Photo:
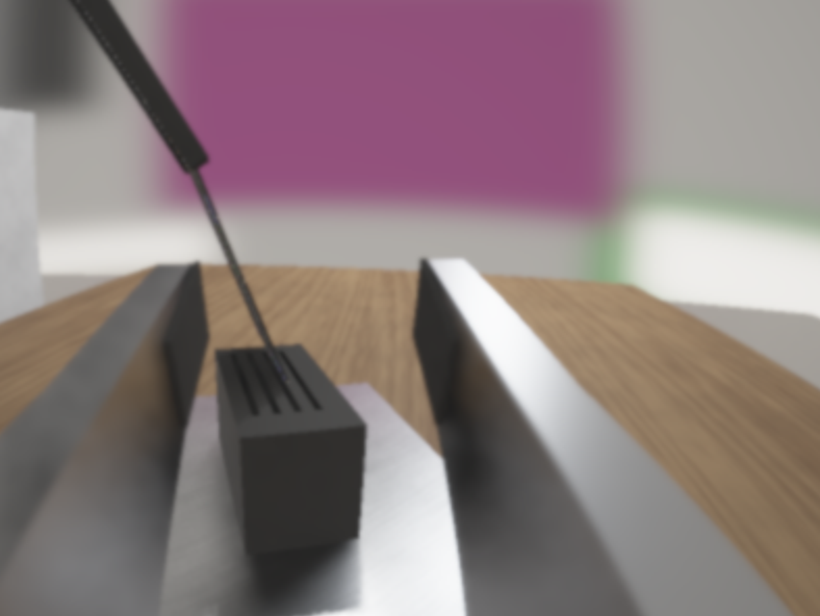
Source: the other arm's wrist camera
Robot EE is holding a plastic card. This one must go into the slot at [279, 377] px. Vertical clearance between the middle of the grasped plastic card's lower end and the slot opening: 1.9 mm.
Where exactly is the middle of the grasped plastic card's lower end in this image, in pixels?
[272, 355]

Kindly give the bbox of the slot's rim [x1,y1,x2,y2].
[261, 351, 302, 412]

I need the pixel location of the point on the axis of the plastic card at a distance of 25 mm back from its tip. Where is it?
[244, 291]

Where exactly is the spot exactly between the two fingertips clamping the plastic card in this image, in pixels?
[196, 169]

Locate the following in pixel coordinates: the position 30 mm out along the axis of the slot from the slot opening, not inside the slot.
[278, 285]

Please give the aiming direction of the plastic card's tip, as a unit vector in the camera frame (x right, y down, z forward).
[0.36, 0.87, 0.33]

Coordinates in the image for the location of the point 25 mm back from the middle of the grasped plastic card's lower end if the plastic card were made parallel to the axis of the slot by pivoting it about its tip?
[271, 284]

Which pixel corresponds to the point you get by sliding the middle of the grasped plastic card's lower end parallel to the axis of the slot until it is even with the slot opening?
[272, 360]

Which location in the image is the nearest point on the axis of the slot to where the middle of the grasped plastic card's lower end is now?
[279, 371]

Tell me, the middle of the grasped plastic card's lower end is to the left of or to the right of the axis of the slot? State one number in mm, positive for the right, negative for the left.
-2.3

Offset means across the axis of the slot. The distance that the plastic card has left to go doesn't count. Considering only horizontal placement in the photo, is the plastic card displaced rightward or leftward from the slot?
It's displaced leftward.

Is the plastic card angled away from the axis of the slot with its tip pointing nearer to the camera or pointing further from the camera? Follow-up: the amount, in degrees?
4.6 degrees further

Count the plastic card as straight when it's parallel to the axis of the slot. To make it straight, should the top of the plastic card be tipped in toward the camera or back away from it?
It should be tipped 4.6 degrees back away from the camera.

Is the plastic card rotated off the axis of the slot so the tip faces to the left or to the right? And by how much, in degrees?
21.2 degrees right

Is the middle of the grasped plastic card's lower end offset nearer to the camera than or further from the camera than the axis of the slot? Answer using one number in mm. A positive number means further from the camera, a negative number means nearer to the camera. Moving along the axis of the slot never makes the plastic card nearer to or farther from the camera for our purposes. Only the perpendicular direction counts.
17.0

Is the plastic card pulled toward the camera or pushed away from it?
pushed
